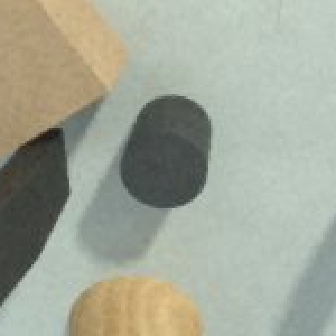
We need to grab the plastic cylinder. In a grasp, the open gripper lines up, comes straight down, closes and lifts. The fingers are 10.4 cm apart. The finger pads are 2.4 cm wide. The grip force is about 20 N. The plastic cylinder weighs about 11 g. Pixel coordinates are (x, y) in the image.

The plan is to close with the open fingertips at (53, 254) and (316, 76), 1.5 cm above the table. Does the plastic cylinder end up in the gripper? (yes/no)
yes
